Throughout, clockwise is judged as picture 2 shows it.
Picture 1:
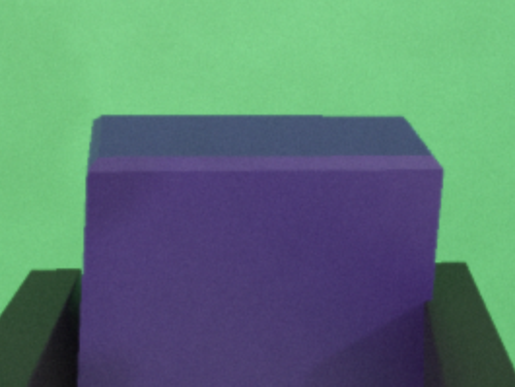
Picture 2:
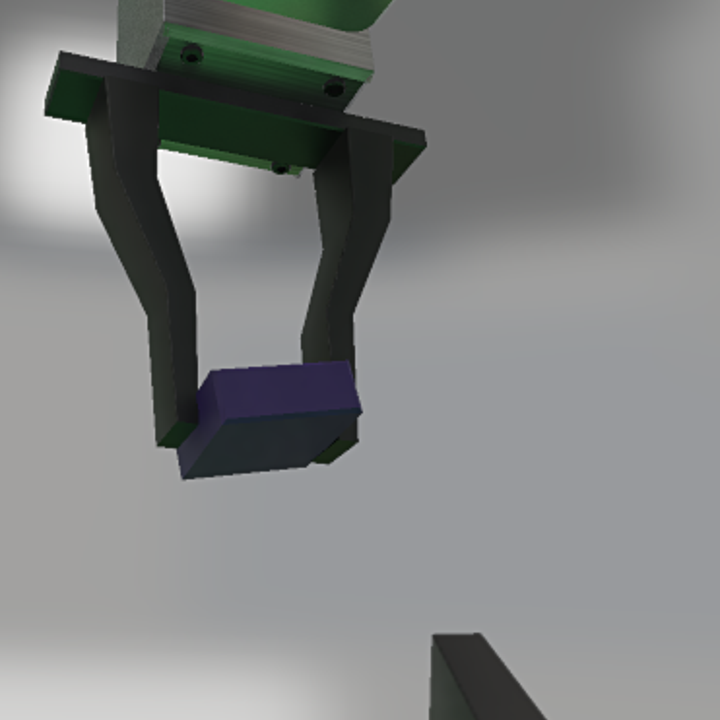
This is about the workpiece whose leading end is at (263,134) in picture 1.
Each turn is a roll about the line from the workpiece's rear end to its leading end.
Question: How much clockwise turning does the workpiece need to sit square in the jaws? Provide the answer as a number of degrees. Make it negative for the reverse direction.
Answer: 9.7
